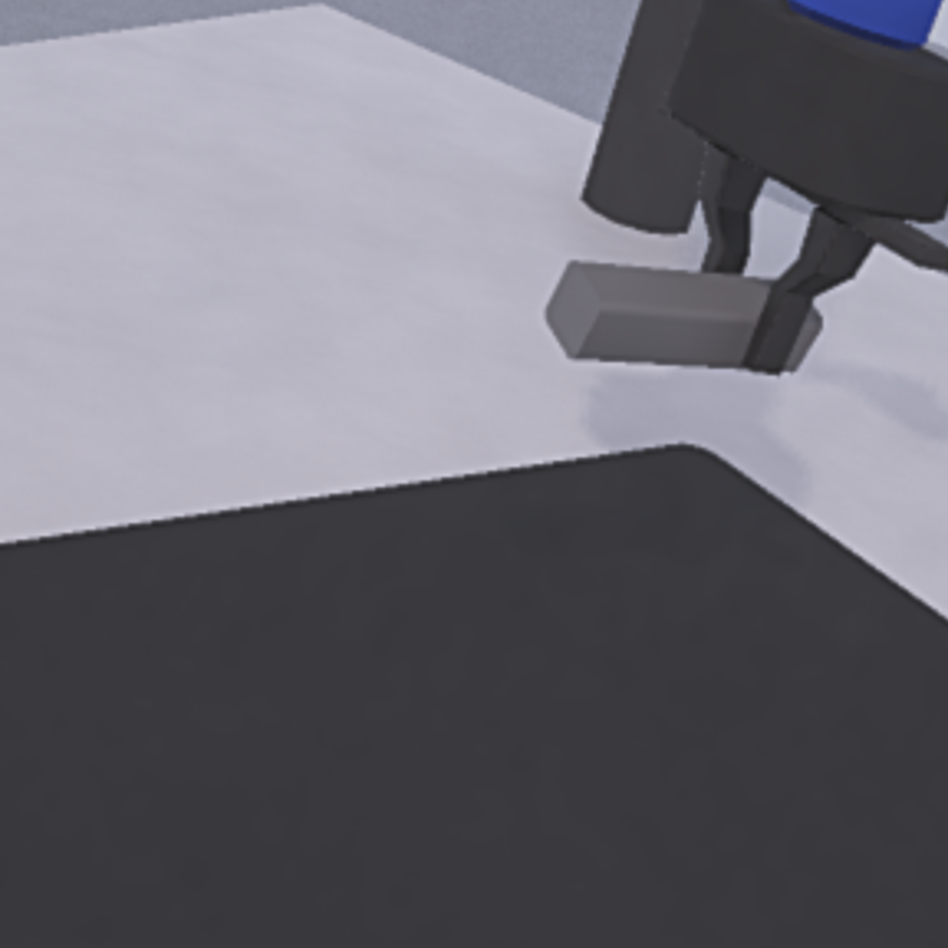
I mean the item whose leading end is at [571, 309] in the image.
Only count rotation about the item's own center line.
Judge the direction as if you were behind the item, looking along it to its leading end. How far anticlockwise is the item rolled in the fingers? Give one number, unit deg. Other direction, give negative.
16
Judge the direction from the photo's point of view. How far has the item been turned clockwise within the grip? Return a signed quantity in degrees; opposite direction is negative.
16
